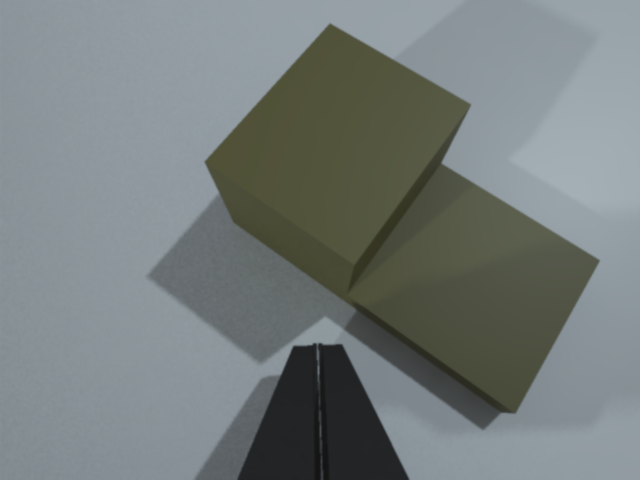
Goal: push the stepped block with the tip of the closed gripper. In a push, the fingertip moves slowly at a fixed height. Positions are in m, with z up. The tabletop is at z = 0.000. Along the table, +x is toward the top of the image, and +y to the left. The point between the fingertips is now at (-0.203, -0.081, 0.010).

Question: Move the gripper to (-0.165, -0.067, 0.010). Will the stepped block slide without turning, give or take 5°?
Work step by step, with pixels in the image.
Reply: The push goes from (318, 359) to (269, 219).
In the image, it goes mostly up.
The center of mass is at (369, 197). Projected to the push's height, it's at (367, 206).
The push's line passes left of the center of mass.
Pushing up, left of the center of mass, turns it clockwise.
Answer: No.
